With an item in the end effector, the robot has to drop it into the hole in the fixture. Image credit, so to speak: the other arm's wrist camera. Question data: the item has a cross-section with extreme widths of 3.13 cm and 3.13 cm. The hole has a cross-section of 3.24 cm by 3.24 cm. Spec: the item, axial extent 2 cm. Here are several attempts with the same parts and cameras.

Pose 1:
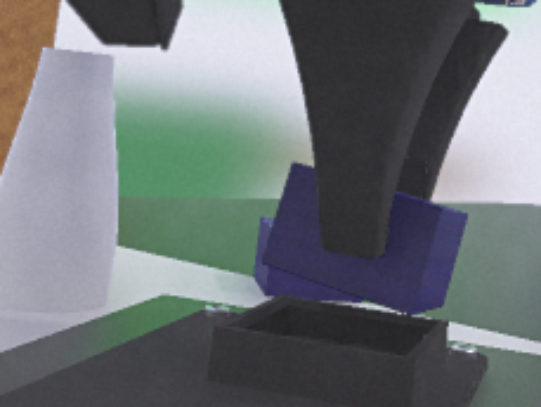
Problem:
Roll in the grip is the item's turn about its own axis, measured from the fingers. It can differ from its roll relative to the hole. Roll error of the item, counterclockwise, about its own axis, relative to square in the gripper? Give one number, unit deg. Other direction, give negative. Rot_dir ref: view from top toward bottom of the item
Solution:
-3
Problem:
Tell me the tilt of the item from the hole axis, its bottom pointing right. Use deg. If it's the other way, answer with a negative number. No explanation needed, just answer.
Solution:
-11
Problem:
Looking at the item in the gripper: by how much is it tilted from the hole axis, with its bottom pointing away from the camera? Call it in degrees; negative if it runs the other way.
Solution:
-3
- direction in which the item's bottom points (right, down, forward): [-0.29, 0.94, -0.18]

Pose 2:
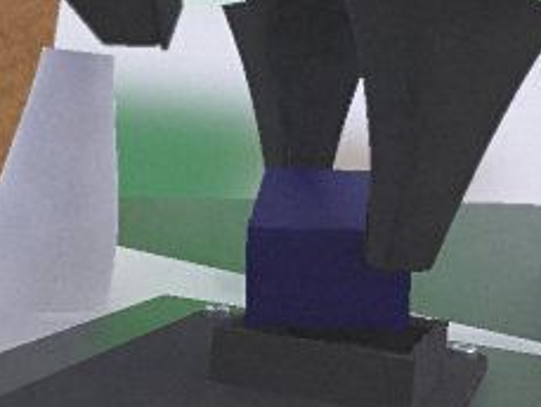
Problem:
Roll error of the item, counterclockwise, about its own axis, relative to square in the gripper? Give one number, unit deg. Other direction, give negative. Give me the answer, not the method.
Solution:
-27
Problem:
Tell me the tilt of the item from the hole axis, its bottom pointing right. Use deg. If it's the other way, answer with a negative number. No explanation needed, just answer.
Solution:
4
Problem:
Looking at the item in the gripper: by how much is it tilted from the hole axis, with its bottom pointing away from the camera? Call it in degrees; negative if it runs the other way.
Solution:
17
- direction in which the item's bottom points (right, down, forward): [-0.04, 0.98, 0.17]

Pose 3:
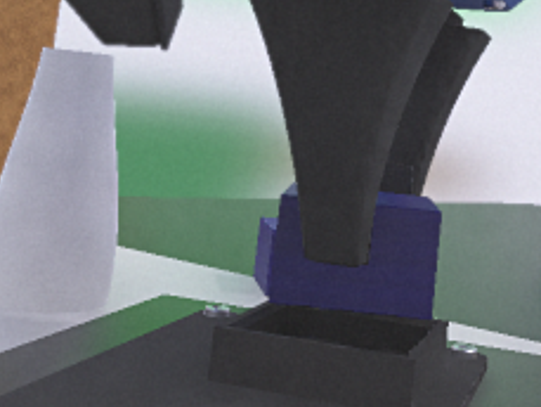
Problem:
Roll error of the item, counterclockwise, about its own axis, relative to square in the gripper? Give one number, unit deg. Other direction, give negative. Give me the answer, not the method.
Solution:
14
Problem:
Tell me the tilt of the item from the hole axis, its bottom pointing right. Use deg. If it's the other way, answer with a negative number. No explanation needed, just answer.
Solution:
0
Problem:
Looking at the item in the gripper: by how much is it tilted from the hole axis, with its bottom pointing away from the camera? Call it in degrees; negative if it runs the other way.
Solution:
0
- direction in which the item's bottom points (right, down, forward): [-0.11, 0.99, -0.13]

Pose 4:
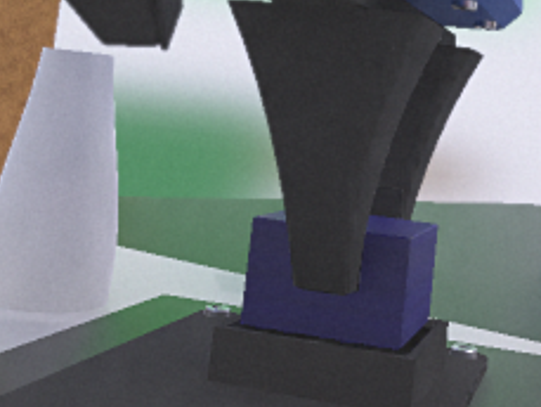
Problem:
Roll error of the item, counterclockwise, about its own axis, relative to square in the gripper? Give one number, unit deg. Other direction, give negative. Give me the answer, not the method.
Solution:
0
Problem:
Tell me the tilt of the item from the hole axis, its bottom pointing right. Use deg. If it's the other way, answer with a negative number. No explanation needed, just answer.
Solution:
0
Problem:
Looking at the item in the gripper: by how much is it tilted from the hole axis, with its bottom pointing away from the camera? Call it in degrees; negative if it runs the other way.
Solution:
0
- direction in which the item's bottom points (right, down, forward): [-0.11, 0.99, -0.13]

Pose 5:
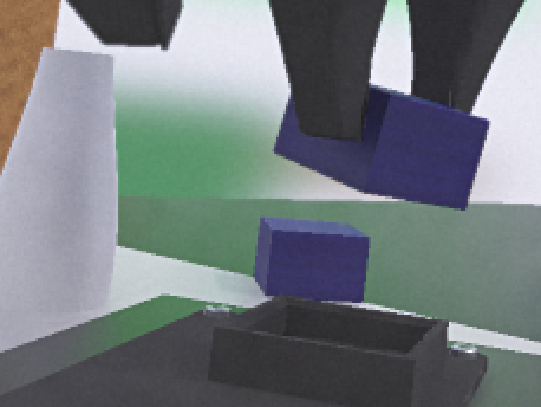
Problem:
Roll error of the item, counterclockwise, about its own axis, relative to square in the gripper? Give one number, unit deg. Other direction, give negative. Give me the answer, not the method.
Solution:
-16
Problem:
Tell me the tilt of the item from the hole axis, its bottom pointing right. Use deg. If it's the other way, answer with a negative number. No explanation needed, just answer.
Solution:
-10
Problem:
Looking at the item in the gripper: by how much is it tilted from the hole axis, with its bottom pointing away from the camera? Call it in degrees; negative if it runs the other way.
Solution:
3
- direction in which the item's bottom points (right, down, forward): [-0.28, 0.96, -0.08]

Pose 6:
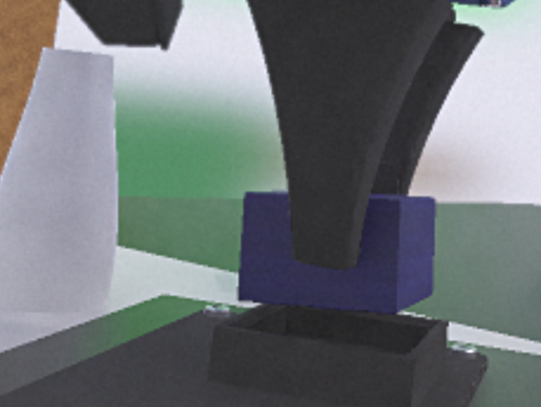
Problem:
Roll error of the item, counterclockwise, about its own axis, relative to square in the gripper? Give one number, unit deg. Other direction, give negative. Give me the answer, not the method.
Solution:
-4
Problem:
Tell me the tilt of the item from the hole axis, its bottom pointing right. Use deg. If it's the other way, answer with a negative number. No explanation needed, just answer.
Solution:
4
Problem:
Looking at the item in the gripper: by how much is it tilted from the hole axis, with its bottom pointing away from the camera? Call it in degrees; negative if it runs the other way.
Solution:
-3
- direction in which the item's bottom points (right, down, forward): [-0.04, 0.98, -0.18]

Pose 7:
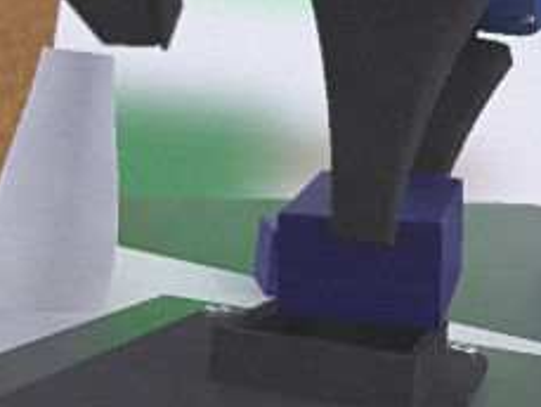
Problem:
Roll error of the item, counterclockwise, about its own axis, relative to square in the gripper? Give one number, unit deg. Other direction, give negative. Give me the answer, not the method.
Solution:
-1
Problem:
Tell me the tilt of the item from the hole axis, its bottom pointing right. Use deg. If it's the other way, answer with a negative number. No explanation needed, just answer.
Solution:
6
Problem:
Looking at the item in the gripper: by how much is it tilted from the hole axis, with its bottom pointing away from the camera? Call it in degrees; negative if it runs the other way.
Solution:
12
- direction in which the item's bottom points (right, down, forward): [0.00, 1.00, 0.08]
